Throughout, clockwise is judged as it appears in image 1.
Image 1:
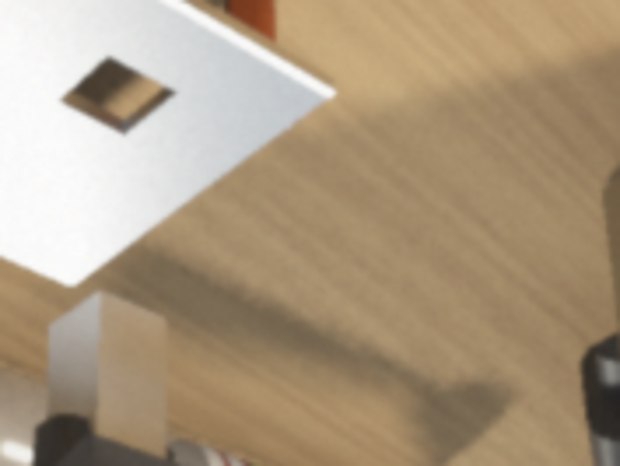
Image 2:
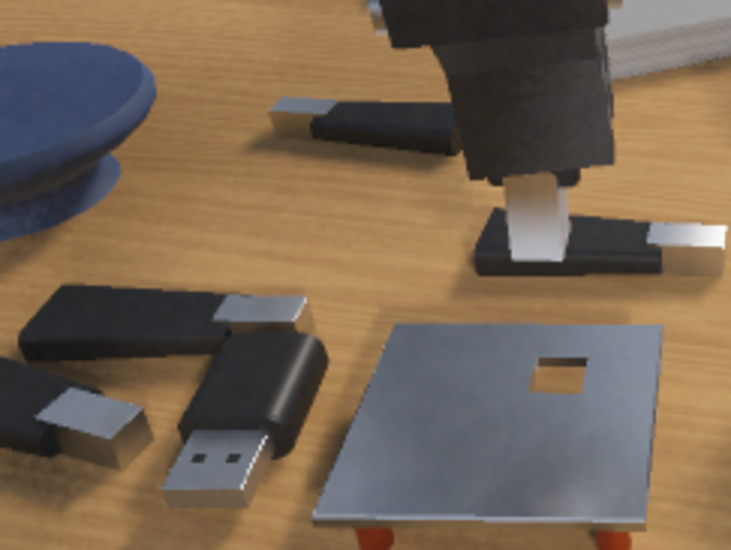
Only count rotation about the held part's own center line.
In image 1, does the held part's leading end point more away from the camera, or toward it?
away
